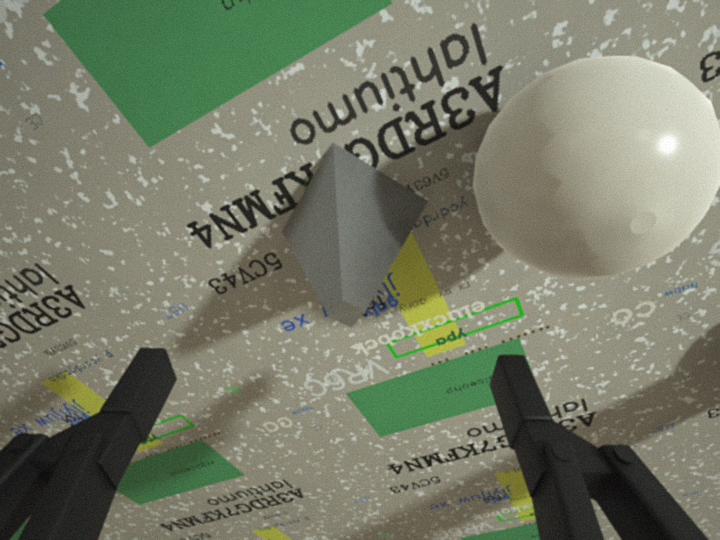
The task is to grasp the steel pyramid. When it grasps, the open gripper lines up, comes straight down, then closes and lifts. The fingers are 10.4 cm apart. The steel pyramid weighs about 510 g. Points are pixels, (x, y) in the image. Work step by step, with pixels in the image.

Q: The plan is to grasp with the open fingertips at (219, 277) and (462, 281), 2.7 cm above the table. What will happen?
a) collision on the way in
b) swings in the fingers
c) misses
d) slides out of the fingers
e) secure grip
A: Way in: clear.
The fingers overlap it by 2.9 cm from their tips.
They meet a corner or a slope.
That's too steep for friction to hold.
Answer: d
